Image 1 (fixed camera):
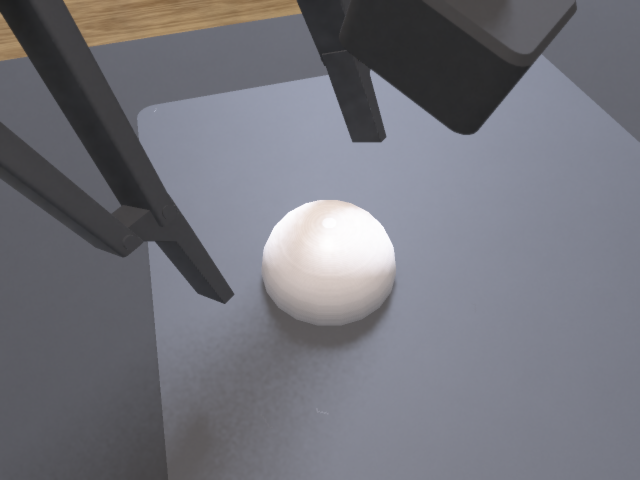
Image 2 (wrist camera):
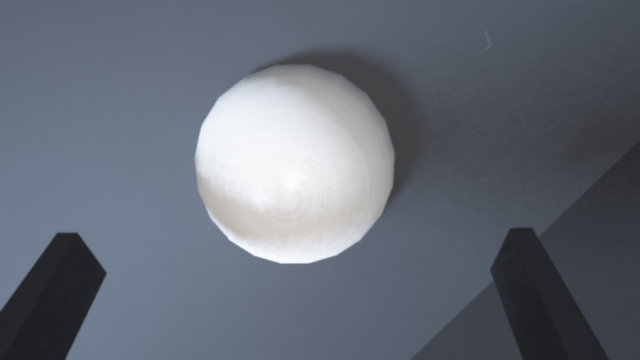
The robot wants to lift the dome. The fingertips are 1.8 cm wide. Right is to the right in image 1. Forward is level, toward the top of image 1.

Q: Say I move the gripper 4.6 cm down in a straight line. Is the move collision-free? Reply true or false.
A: false
